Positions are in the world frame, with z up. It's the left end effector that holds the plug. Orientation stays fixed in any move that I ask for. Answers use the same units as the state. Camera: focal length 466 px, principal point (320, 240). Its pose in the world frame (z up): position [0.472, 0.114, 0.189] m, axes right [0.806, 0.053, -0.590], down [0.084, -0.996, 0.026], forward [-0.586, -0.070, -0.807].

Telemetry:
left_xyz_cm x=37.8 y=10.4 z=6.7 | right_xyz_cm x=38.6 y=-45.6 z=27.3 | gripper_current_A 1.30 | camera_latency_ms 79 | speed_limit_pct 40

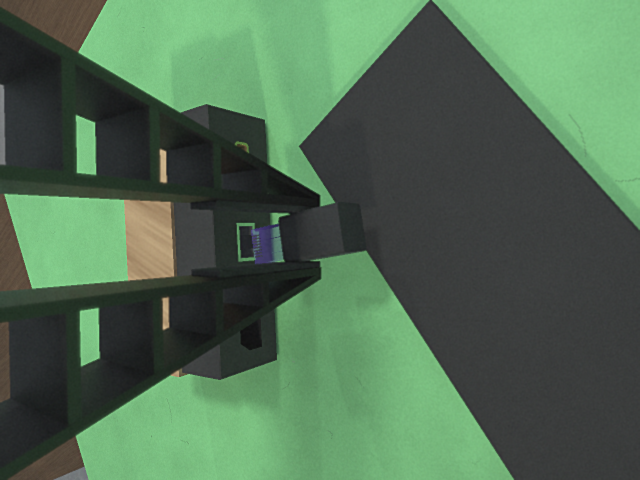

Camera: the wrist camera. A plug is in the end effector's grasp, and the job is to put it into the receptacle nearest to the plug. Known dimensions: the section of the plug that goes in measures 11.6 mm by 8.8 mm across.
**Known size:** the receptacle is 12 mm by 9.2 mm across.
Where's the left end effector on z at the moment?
6.7
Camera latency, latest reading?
79 ms
